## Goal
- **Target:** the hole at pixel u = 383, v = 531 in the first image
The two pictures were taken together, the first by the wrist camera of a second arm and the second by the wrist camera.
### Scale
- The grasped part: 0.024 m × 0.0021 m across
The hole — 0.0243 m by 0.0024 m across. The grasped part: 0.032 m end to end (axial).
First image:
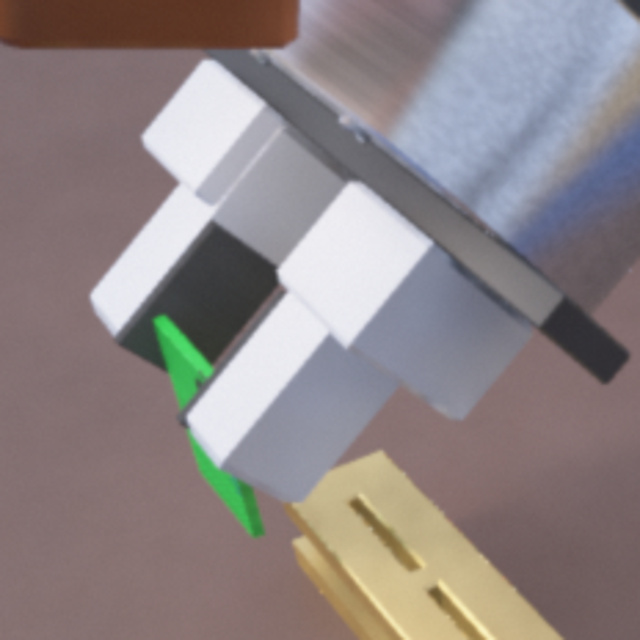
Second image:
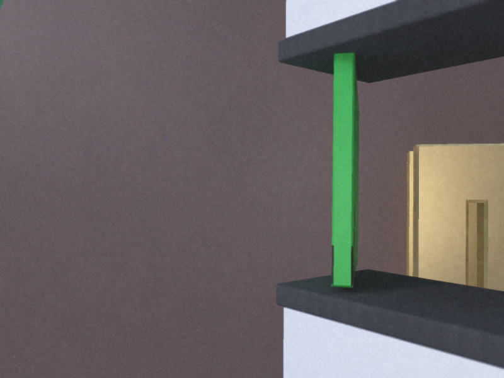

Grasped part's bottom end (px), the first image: (232, 503)
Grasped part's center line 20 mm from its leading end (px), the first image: (204, 408)
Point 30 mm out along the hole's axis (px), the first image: (358, 393)
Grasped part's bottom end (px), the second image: (352, 185)
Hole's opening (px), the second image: (476, 274)
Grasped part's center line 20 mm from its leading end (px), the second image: (347, 176)
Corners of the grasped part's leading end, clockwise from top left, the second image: (346, 113), (359, 113), (358, 258), (345, 257)
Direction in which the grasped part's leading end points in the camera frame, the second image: [0.23, 0.05, 0.97]
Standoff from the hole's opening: 7 mm
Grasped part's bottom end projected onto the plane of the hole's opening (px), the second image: (353, 186)
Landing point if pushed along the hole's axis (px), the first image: (240, 532)

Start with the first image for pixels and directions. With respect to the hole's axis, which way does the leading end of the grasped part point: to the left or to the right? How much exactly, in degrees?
1 degree right

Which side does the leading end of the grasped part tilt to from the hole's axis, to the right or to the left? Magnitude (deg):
1 degree right

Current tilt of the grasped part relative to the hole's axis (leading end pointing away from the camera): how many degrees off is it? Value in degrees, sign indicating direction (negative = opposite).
-1

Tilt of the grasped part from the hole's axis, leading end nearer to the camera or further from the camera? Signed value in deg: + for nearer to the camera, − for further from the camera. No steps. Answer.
1

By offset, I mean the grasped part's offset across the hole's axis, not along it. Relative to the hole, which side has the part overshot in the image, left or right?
Left

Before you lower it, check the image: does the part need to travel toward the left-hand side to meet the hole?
No
